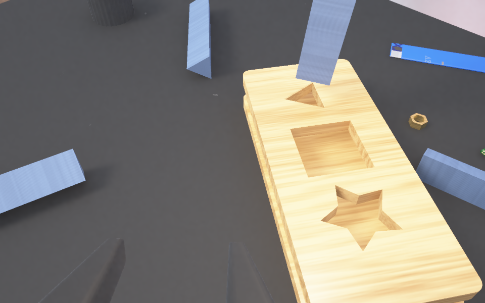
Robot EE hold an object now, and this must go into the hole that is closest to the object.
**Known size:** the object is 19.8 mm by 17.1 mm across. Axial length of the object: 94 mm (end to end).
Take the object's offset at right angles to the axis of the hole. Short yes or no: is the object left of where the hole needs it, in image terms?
No
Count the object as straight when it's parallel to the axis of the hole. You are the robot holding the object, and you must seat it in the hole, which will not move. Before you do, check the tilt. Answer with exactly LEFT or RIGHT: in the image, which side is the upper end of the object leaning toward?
RIGHT
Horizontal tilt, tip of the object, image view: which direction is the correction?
Right
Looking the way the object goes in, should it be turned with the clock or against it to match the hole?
With it
